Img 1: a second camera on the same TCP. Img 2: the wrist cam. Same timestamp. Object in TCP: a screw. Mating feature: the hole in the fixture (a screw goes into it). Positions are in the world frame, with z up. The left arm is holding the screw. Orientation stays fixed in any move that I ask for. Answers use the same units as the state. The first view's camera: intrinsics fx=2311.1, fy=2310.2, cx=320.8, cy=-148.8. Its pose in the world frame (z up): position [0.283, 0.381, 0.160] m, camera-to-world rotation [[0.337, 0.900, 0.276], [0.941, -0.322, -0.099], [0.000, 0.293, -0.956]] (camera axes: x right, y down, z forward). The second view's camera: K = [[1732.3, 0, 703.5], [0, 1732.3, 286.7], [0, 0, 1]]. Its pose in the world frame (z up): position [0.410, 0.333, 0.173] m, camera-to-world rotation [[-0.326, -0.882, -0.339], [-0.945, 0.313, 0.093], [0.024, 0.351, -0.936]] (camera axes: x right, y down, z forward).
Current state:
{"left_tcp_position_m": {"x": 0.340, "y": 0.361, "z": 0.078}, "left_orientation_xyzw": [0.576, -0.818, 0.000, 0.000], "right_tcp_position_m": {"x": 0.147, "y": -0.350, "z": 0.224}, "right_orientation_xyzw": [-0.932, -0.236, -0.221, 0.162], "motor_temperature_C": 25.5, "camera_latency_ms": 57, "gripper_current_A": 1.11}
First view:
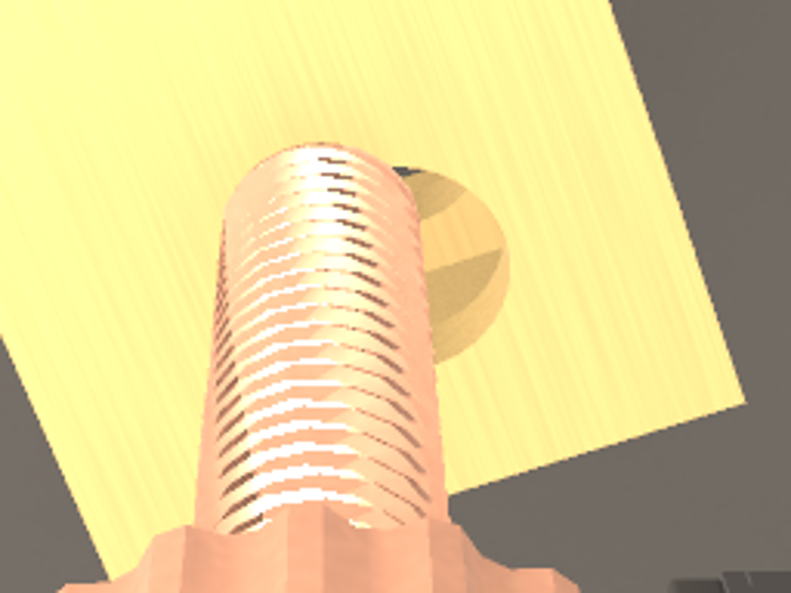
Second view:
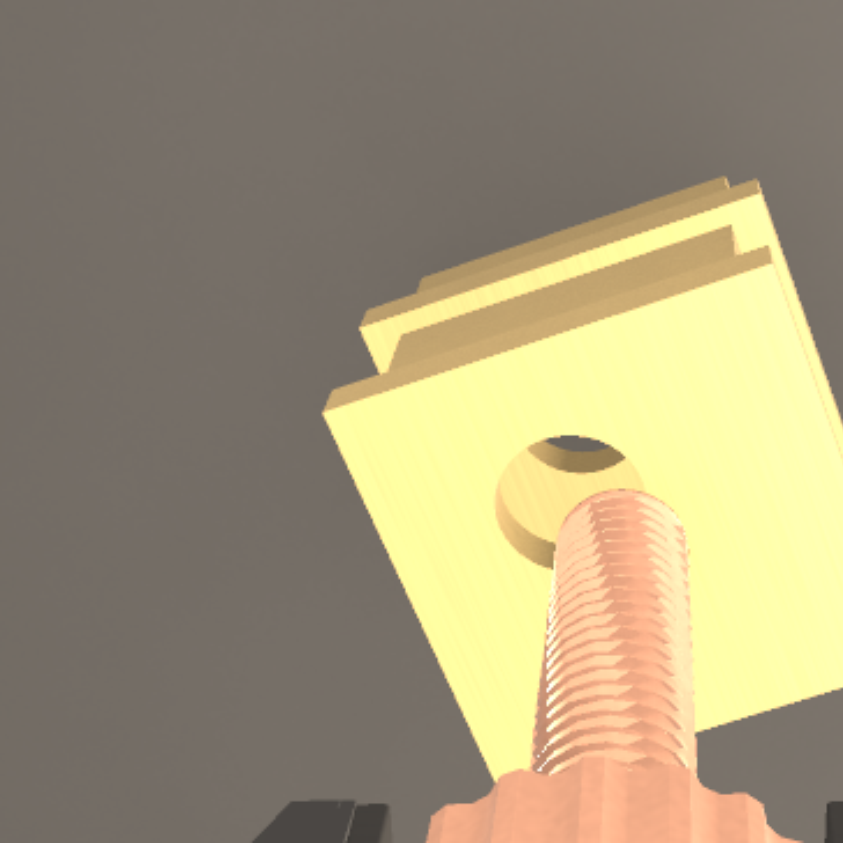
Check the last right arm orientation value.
[-0.932, -0.236, -0.221, 0.162]

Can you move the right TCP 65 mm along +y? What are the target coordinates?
{"x": 0.147, "y": -0.285, "z": 0.224}

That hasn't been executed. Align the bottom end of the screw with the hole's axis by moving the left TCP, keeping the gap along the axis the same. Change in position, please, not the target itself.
{"x": 0.005, "y": 0.003, "z": 0.000}
